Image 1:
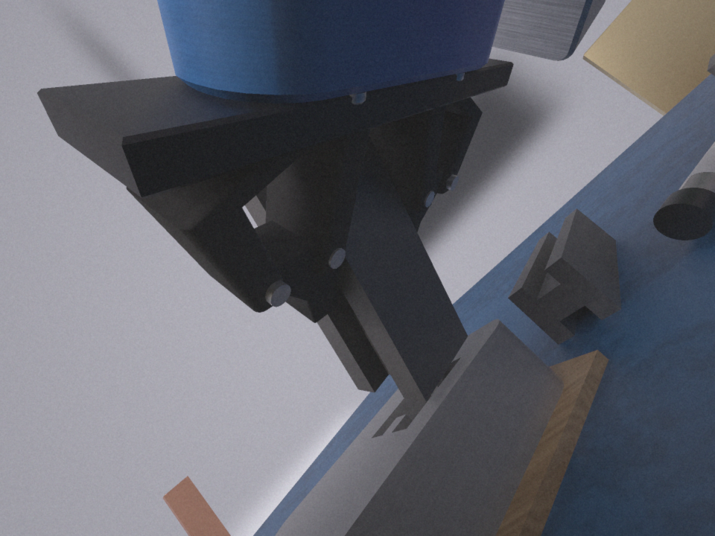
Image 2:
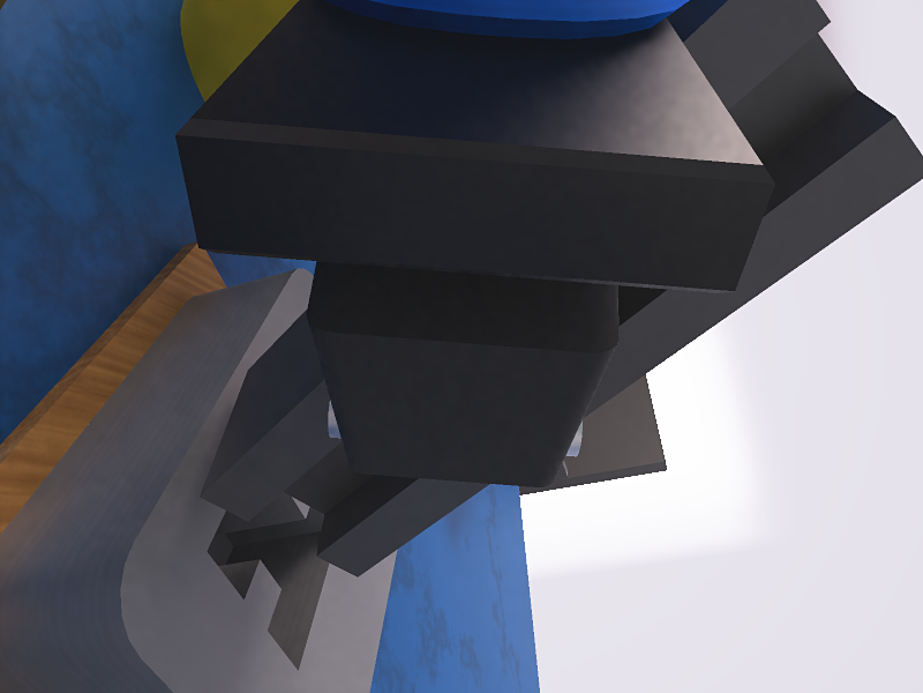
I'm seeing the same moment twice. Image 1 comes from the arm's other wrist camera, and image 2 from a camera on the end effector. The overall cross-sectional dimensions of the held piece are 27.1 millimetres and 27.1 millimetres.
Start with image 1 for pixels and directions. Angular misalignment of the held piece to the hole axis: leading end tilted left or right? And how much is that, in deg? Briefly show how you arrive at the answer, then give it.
Leading end at (412, 363)
30 mm back along its center line: (367, 282)
If it were straight, that would be at (346, 294)
The difference has a component of 20.4 px right
At about 3.21 px/mm, that's 20.4 / 3.21 = 6.4 mm
Its rear end leans asin(6.4 / 30) = 12° that way, so its leading end points left
=> left, 12°

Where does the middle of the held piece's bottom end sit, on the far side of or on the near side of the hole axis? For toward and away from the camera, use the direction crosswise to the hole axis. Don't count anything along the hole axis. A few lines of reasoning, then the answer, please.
Image 1: leading end at (412, 363), hole at (414, 399)
Image 2: leading end at (300, 469), hole at (284, 537)
Let g be the gap along the axis, d the offset away from image 1's camera, and s the offset to the right in image 1
s ≈ 7.4 mm
In image 1 it looks 7.7 mm out along the axis: 0.98 g + 0.19 d - 0.01 s = 7.7
In image 2 it looks -10.1 mm across the axis (down is positive): 0.95 d + 0.3 s = -10.1
Solving: g = 10.4 mm, d = -13.0 mm
=> near side

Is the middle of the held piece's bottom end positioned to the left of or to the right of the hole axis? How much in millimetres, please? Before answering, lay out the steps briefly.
Leading end at (412, 363), hole at (414, 399)
Gap along the axis ≈ 10.4 mm
Pushed straight in, it lands at (436, 388)
Its miss has a component of 22.9 px right
Scale that way ≈ 3.1 px/mm
Offset = 22.9 / 3.1 = 7.4 mm
=> right, 7.4 mm

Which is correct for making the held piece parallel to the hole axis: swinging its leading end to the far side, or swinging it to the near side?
near side

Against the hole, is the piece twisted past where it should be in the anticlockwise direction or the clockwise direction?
anticlockwise

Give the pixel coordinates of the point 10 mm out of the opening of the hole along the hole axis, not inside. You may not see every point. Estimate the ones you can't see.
(393, 376)

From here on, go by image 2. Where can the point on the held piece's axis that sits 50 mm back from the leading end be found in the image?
(527, 271)

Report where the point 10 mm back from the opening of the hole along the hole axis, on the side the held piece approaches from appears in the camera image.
(336, 529)

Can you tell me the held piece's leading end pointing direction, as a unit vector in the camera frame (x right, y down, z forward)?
[-0.69, 0.58, 0.44]

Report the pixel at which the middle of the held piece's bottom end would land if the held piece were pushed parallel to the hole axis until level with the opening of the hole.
(243, 480)

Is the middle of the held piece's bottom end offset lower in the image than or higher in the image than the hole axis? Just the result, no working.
higher

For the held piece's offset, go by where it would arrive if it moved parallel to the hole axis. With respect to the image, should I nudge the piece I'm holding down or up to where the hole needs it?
down
